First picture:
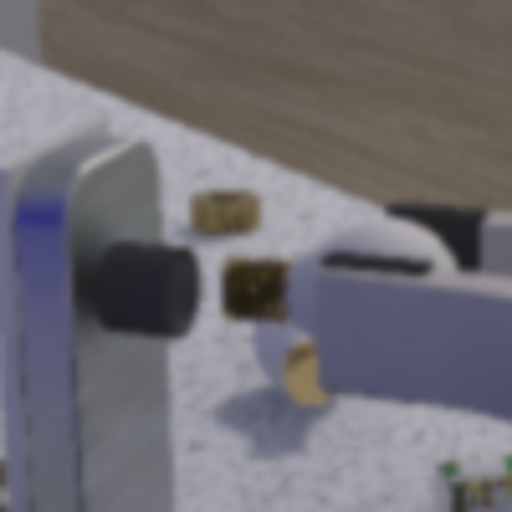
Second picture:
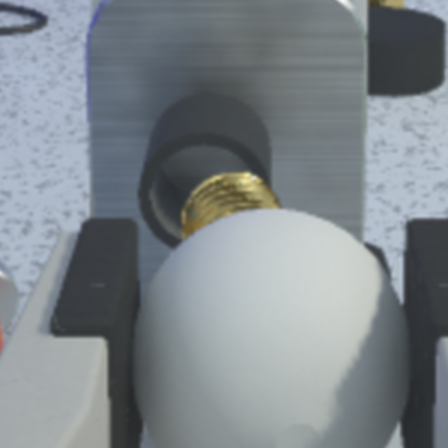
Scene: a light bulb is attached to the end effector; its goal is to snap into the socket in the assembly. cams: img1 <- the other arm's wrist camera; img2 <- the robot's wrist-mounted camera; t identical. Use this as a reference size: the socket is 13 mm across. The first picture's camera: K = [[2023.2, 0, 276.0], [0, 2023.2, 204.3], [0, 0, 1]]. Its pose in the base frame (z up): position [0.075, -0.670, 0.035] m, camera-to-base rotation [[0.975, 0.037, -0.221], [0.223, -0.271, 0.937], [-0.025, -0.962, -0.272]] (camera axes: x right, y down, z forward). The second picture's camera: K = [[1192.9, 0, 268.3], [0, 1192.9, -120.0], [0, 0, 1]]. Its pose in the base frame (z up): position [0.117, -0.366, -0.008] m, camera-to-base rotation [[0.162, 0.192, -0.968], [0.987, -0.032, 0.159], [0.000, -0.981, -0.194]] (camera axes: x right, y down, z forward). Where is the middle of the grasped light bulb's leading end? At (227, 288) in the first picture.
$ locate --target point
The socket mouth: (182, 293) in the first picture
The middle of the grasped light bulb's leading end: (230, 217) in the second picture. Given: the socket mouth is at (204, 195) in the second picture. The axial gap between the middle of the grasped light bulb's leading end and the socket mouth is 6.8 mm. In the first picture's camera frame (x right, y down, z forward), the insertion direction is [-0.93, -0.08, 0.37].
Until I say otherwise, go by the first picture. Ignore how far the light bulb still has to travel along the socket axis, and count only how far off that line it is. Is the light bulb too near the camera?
No
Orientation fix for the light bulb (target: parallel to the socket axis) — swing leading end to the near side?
No
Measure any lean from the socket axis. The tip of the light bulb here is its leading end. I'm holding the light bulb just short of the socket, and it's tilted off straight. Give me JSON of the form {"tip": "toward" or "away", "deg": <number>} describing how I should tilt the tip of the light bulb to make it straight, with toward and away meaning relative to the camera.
{"tip": "away", "deg": 9}
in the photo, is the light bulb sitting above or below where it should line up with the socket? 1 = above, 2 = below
1
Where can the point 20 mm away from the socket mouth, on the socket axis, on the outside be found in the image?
(290, 304)
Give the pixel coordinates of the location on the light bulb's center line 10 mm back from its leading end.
(283, 290)
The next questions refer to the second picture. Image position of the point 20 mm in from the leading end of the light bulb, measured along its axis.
(258, 311)
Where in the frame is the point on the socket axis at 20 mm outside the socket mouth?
(194, 281)
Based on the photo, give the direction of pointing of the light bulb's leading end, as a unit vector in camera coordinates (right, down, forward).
[-0.17, -0.19, 0.97]
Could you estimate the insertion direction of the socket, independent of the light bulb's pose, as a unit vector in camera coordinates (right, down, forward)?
[0.00, -0.19, 0.98]
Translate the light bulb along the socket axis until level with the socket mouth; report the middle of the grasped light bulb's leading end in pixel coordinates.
(232, 191)
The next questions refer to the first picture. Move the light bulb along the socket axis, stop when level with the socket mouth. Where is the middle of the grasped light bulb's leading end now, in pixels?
(190, 284)
